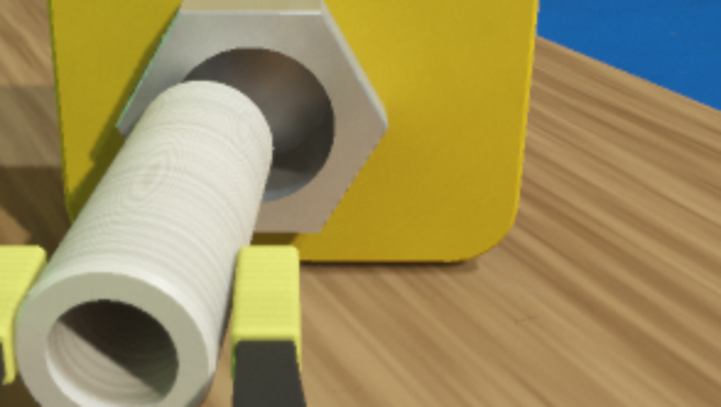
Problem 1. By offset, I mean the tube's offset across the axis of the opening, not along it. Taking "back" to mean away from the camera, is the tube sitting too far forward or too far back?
too far back
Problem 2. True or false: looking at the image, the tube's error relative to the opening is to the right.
False
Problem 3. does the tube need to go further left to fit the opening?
no
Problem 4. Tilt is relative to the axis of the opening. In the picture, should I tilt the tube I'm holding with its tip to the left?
Yes
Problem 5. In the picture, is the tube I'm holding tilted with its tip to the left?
No
